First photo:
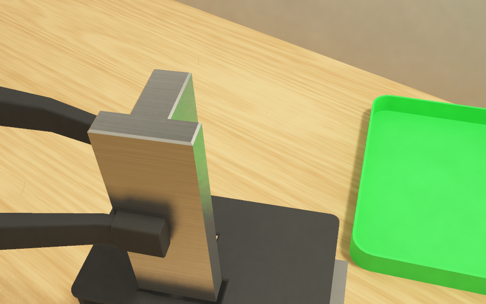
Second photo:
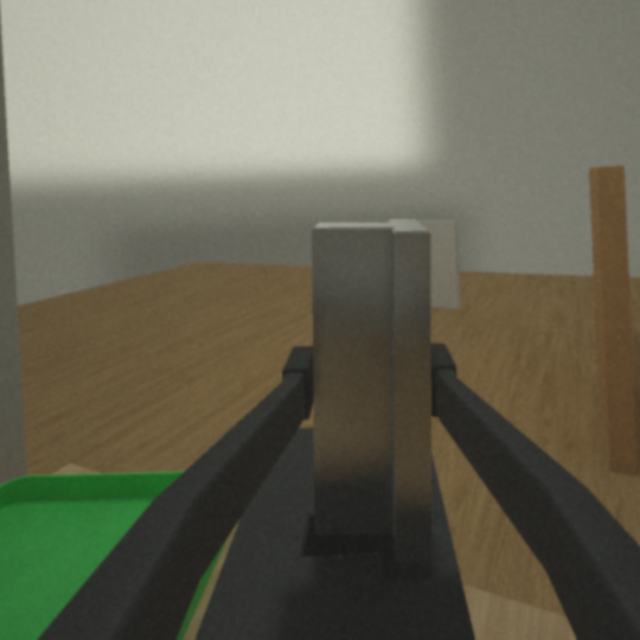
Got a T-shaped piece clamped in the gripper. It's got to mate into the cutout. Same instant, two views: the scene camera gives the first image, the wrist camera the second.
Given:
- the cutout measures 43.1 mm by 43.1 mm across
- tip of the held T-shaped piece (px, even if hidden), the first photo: (188, 262)
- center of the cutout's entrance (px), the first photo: (190, 262)
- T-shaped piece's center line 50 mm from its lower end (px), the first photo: (176, 201)
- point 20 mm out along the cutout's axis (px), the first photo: (187, 239)
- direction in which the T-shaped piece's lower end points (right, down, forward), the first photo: [0.04, 0.70, 0.71]
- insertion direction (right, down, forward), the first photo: [0.02, 0.73, 0.69]
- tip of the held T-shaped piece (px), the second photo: (370, 519)
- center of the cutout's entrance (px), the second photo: (364, 530)
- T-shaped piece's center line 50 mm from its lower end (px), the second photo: (369, 386)
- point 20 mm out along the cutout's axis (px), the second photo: (361, 477)
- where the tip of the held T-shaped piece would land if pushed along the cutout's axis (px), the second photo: (371, 530)
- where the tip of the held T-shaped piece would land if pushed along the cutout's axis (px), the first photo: (189, 266)
